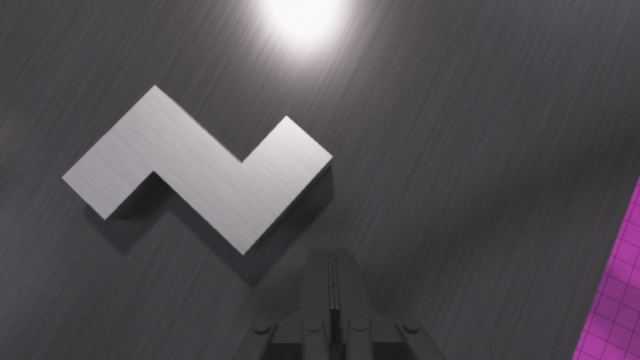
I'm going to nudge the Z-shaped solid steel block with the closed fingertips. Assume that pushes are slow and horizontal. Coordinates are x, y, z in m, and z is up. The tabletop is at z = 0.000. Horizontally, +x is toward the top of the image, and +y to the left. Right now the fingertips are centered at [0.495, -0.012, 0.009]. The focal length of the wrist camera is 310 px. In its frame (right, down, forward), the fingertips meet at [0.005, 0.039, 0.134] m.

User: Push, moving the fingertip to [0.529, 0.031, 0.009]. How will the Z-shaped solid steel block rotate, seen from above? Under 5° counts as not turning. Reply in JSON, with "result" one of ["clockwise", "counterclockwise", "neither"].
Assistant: {"result": "neither"}

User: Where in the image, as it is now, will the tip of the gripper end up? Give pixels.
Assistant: [234, 192]

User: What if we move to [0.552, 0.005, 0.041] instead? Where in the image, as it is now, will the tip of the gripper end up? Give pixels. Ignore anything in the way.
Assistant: [286, 117]
